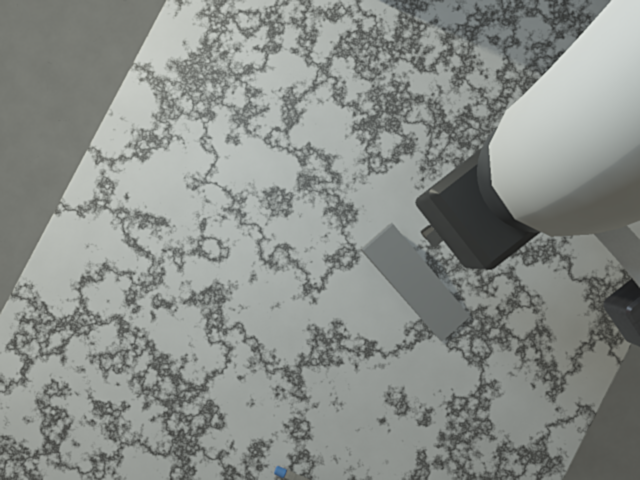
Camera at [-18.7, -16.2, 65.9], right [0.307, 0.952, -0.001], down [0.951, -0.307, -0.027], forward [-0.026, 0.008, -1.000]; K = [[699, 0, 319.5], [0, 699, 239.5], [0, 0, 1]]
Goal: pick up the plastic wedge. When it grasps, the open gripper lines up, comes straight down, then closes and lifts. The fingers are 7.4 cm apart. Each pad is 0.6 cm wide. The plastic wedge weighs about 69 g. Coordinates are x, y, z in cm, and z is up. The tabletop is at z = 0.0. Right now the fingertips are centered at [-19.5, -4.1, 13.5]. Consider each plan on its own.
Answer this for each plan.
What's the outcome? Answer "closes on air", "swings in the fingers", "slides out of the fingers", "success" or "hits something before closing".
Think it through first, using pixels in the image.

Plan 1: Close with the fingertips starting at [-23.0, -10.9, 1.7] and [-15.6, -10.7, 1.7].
Open fingertips: [361, 197] and [388, 273]
Their height above the table: 1.7 cm
Way in: a finger hits the plastic wedge at [385, 275].
Answer: hits something before closing

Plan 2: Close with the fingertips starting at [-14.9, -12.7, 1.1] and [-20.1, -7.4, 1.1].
Open fingertips: [368, 286] and [405, 216]
Their height above the table: 1.1 cm
Way in: clear.
The fingers overlap it by 2.1 cm from their tips.
Width at the pads: 4.0 cm
Once gripped, the pads press on it about 20° from head-on.
Weight: about 69 g
Center of mass: [404, 270], 2.5 cm horizontally from the middle of where it's gripped
The pads can hold that.
Answer: success

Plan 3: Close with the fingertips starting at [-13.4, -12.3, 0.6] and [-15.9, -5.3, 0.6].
Open fingertips: [377, 300] and [440, 251]
Their height above the table: 0.6 cm
Way in: clear.
The fingers overlap it by 1.6 cm from their tips.
Width at the pads: 3.5 cm
Once gripped, the pads press on it head-on.
Weight: about 69 g
Center of mass: [404, 270], 0.8 cm horizontally from the middle of where it's gripped
The pads can hold that.
Answer: success

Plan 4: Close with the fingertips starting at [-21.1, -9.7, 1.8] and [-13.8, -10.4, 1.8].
Open fingertips: [379, 212] and [397, 290]
Their height above the table: 1.8 cm
Way in: a finger hits the plastic wedge at [398, 291].
Answer: hits something before closing

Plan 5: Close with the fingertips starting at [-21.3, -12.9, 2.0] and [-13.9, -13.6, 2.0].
Open fingertips: [346, 220] and [363, 300]
Their height above the table: 2.0 cm
Way in: clear.
Between the pads: nothing. They close 0.5 cm to the side of it.
Answer: closes on air

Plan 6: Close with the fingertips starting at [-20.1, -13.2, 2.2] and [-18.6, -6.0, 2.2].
Open fingertips: [346, 234] and [427, 226]
Their height above the table: 2.2 cm
Way in: clear.
The fingers overlap it by 1.1 cm from their tips.
They meet a corner or a slope.
That's too steep for friction to hold.
Answer: slides out of the fingers
